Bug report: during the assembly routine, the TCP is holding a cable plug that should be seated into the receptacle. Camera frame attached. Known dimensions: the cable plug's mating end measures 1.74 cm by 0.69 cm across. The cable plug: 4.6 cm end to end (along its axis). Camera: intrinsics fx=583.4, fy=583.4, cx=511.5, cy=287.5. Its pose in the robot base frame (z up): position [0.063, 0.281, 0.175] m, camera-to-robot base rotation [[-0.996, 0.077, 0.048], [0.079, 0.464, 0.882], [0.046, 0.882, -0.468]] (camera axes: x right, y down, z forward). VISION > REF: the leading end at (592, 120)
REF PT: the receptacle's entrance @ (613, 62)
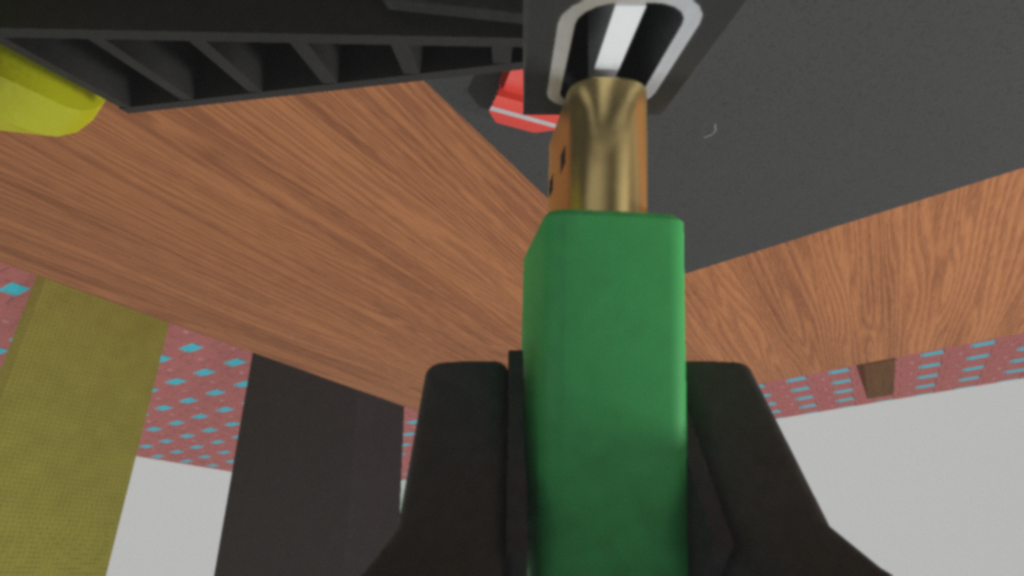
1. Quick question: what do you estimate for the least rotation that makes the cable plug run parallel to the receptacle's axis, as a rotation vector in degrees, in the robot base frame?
[-5, -1, 1]

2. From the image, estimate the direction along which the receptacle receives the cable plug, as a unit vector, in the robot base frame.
[-0.08, -0.42, -0.90]

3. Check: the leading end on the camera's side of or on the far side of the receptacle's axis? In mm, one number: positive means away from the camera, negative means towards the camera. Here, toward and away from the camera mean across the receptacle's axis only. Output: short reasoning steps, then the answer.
Leading end at (592, 120), receptacle at (613, 62)
Gap along the axis ≈ 1.0 mm
Pushed straight in, it lands at (592, 110)
Its miss has a component of 46.3 px away from the camera
Scale that way ≈ 4.34 px/mm
Offset = 46.3 / 4.34 = 10.7 mm
Answer: 10.7

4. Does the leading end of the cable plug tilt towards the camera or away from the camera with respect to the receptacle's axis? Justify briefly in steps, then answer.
If it were straight, the cable plug would be seen about 71° from end-on
It's seen about 66° from end-on
Its back end leans 71 - 66 = 5° towards the camera, so its leading end points away from the camera
Answer: away

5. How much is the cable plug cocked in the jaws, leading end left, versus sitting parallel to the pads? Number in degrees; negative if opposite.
-2

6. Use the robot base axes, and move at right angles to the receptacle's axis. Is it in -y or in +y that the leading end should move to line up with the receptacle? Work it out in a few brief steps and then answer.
Move right ≈ 1.8 mm, along [-0.99, -0.06, 0.11]
Move away from the camera ≈ -10.7 mm, along [-0.10, 0.90, -0.41]
y: 1.8 × -0.06 + -10.7 × 0.9 = -9.7 mm
Answer: -y

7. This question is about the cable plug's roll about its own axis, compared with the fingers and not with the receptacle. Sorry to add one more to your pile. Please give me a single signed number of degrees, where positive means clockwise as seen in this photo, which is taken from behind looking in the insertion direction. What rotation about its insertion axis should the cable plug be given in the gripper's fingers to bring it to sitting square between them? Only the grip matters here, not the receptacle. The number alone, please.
-4

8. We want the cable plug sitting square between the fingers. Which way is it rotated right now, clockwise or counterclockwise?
Right now it's rotated clockwise, by 4°.

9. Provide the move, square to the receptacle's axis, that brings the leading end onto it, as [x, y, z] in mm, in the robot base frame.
[-0.7, -9.8, 4.6]

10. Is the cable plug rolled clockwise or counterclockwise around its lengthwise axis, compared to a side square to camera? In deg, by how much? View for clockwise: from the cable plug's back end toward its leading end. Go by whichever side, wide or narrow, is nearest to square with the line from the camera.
12 deg clockwise

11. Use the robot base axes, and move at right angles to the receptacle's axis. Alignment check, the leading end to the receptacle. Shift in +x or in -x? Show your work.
Move right ≈ 1.8 mm, along [-0.99, -0.06, 0.11]
Move away from the camera ≈ -10.7 mm, along [-0.10, 0.90, -0.41]
x: 1.8 × -0.99 + -10.7 × -0.1 = -0.7 mm
Answer: -x

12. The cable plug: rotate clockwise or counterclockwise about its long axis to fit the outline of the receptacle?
counterclockwise

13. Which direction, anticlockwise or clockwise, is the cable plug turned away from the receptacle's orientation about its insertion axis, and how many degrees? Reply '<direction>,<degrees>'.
clockwise,4

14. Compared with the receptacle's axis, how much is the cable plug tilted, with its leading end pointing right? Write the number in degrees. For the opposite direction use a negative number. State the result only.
1

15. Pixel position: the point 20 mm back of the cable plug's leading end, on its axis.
(590, 325)

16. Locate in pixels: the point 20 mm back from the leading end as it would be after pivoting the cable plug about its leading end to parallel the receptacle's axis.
(593, 325)
